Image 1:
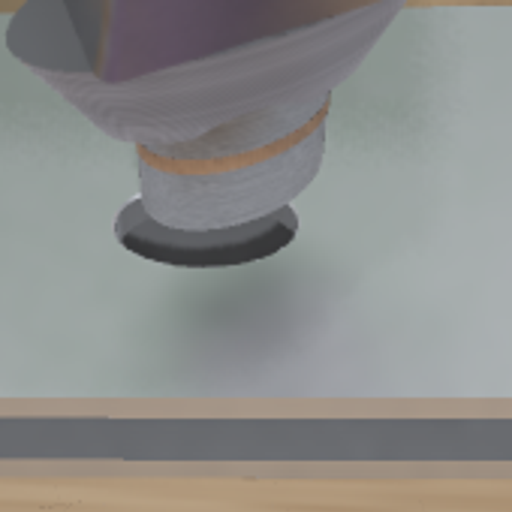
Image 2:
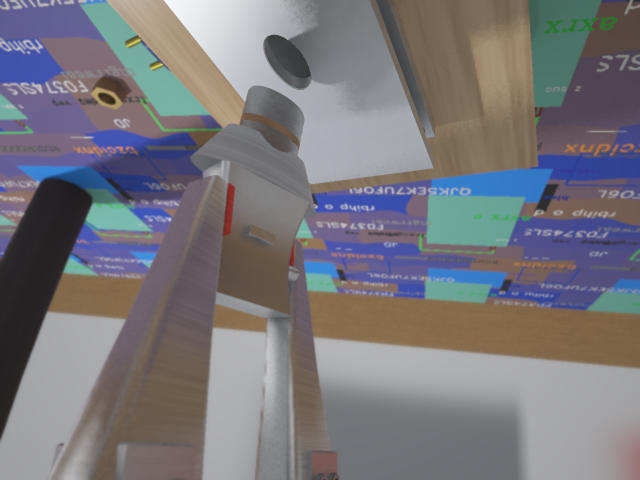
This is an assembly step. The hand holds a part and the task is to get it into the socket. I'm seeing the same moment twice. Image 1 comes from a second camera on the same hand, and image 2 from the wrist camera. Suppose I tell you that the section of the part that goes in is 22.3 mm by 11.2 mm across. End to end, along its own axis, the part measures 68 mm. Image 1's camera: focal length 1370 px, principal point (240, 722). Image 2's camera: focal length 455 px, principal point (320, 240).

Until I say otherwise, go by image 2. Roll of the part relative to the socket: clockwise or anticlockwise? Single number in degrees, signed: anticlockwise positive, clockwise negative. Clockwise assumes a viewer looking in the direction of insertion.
22
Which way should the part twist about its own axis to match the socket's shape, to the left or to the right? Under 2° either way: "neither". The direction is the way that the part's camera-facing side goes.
right
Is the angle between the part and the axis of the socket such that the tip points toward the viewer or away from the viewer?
toward
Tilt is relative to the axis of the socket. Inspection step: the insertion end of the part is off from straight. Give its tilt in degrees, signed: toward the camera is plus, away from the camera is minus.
5°
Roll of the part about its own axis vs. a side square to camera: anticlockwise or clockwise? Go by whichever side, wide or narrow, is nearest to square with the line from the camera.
clockwise
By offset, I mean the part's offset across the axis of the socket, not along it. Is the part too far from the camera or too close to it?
Too far from the camera, by 5.7 mm.
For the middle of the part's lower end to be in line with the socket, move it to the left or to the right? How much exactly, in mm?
0.3 mm right
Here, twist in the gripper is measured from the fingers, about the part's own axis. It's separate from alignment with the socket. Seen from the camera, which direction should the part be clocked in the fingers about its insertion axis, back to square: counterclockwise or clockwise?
clockwise
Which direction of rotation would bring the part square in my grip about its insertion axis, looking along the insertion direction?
Clockwise
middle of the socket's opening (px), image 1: (205, 223)
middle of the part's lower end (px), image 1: (232, 183)
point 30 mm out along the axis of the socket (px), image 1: (184, 45)
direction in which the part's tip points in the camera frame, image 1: [-0.02, 0.23, 0.97]
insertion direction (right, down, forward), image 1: [0.05, 0.28, 0.96]
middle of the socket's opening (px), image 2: (288, 64)
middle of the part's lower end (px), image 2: (277, 103)
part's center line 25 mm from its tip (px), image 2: (263, 169)
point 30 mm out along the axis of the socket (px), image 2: (271, 136)
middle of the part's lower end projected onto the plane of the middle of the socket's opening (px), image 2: (284, 75)
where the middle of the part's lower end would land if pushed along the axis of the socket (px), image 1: (238, 248)
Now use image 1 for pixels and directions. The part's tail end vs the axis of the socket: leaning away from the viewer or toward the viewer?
toward
